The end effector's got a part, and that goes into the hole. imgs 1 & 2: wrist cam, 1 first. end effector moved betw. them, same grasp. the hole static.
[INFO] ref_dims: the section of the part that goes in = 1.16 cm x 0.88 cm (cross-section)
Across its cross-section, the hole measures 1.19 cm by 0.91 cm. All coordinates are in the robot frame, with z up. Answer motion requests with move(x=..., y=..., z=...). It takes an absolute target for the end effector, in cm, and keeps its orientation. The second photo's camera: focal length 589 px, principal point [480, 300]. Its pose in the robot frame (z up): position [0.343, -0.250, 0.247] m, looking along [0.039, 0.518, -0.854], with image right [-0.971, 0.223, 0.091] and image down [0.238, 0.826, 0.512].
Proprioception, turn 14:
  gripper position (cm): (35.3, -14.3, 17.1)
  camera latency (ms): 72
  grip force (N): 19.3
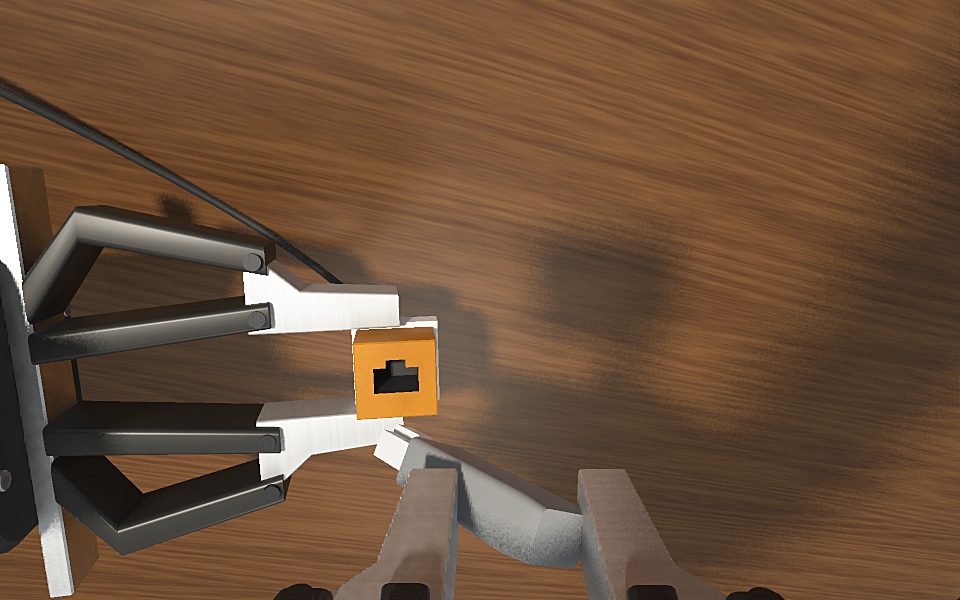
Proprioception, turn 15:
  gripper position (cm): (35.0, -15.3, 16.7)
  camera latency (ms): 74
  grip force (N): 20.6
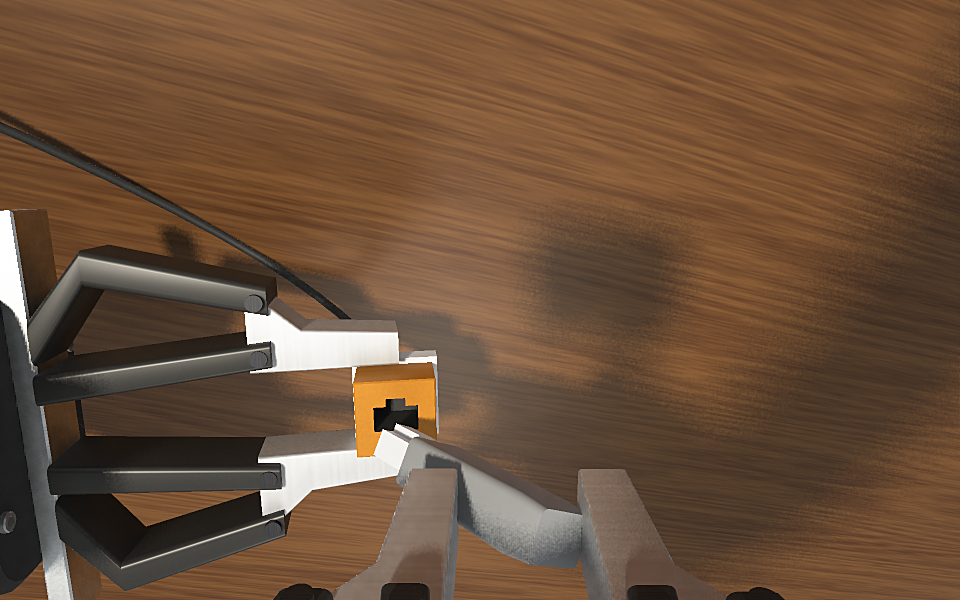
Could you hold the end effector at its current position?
move(x=35.0, y=-15.3, z=16.7)
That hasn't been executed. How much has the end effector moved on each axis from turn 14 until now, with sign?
(-0.3, -1.0, -0.4)
